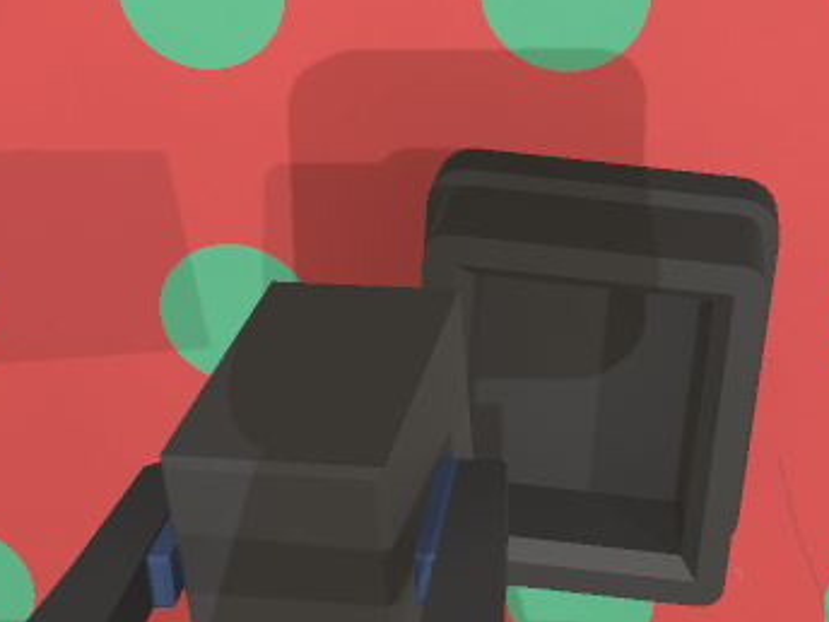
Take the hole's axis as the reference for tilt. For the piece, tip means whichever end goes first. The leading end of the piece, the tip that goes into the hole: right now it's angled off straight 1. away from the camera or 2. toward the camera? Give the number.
2
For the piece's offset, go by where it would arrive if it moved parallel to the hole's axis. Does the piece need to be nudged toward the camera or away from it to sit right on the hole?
Away from it
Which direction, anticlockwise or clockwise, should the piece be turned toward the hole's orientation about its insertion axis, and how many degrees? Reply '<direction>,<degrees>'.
clockwise,7
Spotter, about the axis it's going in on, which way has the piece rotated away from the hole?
Counterclockwise
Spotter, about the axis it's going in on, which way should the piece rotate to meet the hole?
Clockwise
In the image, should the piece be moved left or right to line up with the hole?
Right
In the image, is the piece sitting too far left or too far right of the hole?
Left
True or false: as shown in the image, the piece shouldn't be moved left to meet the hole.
True
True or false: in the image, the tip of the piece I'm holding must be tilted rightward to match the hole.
False
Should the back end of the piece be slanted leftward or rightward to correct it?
It should be slanted rightward.
